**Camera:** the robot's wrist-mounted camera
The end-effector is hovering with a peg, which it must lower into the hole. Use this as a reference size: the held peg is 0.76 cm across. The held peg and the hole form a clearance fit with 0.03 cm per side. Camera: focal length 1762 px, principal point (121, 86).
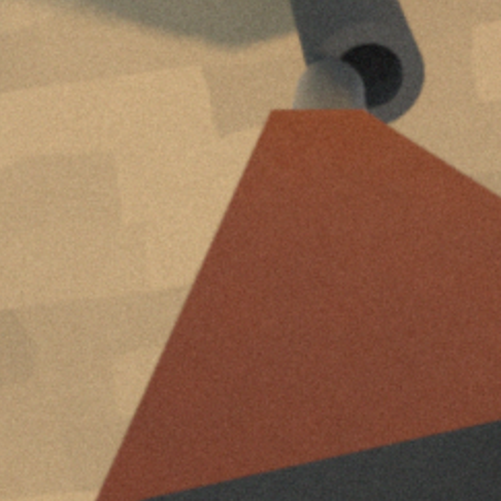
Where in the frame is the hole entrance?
(367, 76)
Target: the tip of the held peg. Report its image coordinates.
(330, 92)
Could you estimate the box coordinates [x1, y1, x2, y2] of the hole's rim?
[332, 43, 403, 108]
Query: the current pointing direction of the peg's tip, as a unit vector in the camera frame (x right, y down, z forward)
[0.12, -0.12, 0.98]
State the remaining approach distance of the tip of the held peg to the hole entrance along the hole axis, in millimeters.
2.2 mm
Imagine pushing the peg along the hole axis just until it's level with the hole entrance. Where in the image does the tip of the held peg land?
(327, 84)
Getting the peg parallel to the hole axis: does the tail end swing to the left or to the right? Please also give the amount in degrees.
Right, 1.8 deg
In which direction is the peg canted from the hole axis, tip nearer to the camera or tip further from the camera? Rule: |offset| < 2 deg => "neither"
Further
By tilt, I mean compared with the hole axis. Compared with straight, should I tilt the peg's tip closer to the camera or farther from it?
Closer to the camera.
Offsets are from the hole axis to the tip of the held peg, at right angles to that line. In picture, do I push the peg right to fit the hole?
Yes
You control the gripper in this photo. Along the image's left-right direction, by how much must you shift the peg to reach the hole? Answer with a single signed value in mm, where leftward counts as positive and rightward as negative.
-4.6 mm
